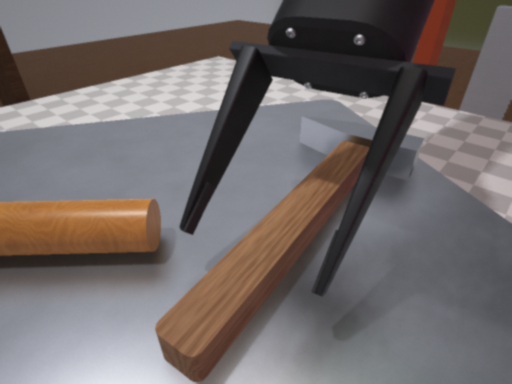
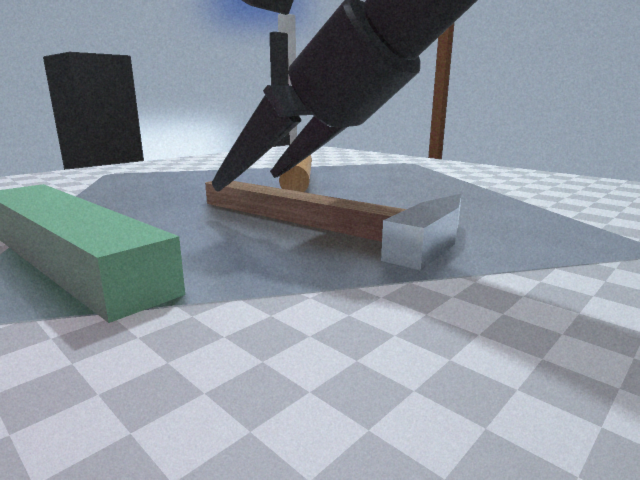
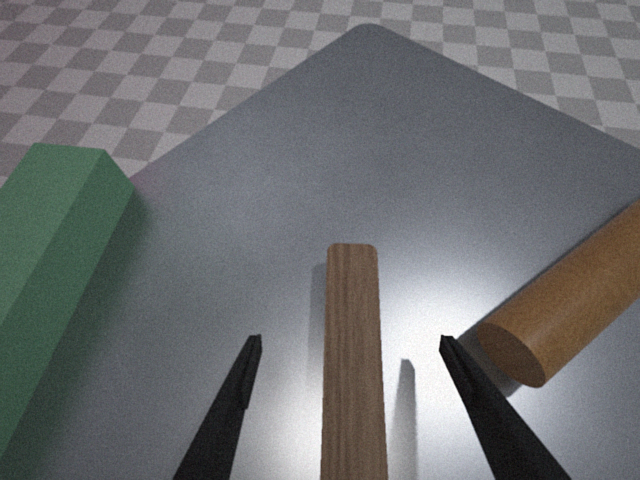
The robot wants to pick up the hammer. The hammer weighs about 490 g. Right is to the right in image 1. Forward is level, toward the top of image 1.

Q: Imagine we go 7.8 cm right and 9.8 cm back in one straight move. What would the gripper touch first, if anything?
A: The plastic bar
